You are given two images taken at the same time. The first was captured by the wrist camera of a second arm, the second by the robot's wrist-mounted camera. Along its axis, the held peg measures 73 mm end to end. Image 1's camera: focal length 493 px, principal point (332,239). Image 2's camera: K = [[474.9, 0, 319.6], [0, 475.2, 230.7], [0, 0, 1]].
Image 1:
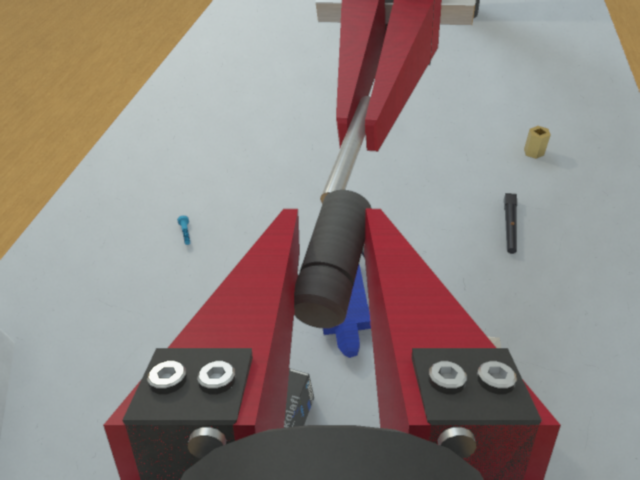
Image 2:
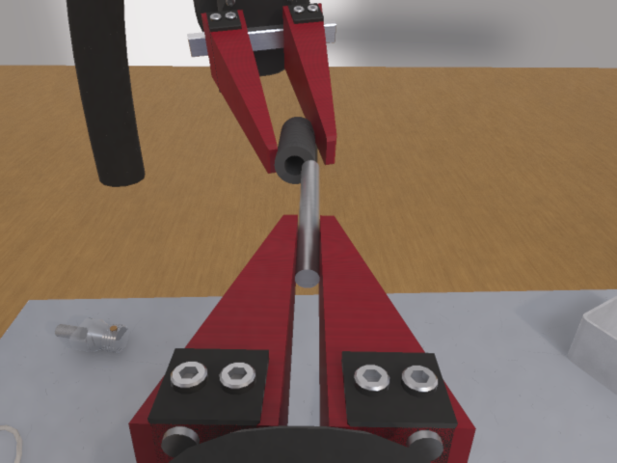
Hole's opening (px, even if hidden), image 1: (347,207)
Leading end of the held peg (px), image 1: (330,200)
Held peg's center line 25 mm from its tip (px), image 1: (345,161)
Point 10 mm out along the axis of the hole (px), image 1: (353,188)
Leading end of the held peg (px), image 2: (310,168)
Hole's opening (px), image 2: (294,165)
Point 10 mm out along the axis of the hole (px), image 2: (293,174)
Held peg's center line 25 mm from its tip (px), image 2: (309,198)
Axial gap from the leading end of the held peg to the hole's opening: 2.7 mm
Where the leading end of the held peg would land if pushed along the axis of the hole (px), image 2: (310,166)
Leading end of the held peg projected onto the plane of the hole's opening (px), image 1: (328,205)

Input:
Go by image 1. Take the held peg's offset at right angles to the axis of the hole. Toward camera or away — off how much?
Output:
2.0 mm away from the camera.

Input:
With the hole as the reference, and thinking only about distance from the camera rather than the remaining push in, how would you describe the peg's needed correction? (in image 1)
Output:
Closer to the camera

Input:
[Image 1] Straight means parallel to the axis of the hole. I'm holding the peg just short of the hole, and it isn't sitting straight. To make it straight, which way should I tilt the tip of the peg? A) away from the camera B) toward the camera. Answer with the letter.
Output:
A

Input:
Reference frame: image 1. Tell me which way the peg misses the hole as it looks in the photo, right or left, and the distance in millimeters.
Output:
Left, 6.7 millimeters

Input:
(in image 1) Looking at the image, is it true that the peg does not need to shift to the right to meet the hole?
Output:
No

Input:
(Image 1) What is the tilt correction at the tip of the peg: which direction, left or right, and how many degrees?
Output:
Right, 2°

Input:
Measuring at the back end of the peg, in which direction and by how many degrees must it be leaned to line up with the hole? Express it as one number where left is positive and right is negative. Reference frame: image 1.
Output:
+2°
